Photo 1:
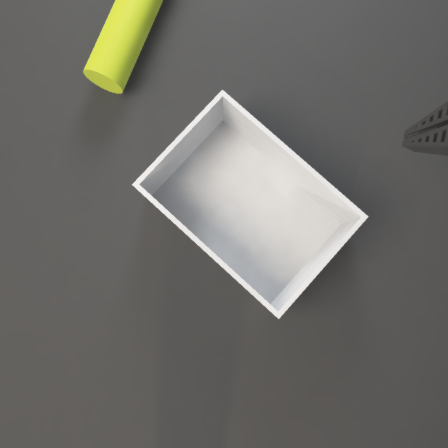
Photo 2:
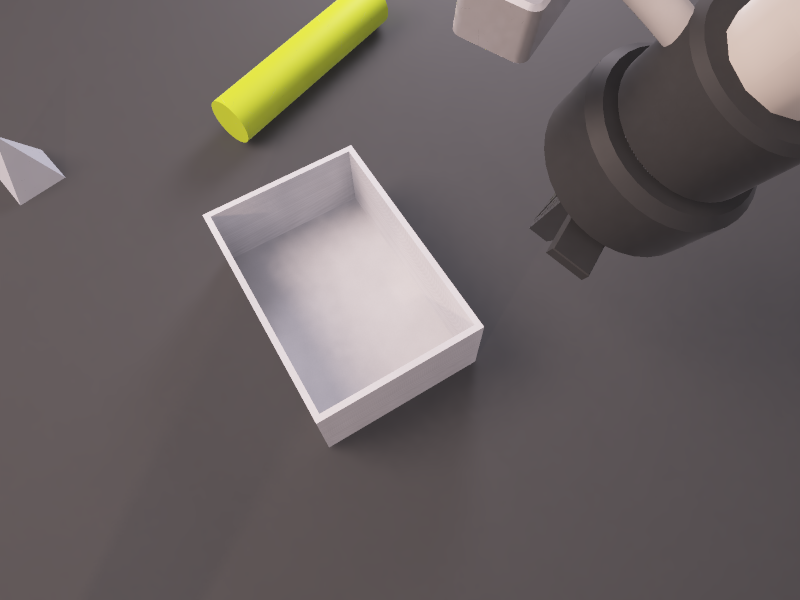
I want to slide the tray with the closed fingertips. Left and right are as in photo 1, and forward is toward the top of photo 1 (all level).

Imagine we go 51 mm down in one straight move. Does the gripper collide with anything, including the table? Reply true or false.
false
